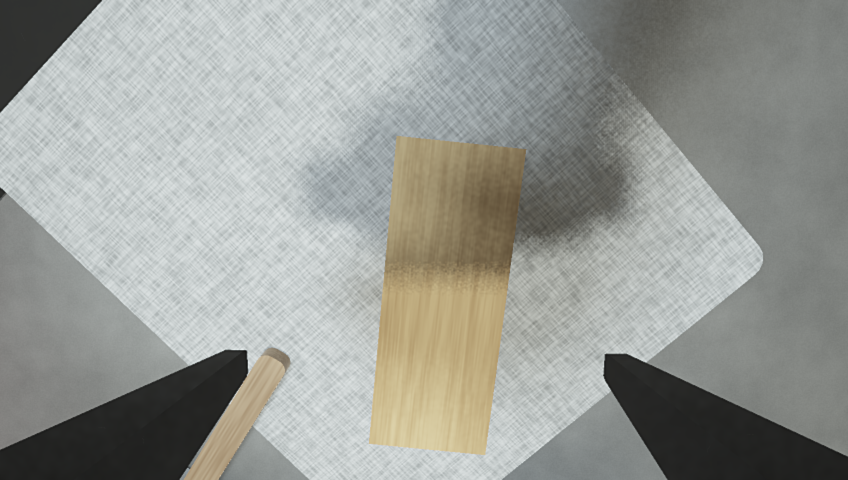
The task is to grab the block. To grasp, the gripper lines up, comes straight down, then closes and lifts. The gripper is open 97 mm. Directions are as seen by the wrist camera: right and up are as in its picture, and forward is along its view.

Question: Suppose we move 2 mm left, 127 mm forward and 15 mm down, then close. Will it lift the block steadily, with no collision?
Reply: Yes.
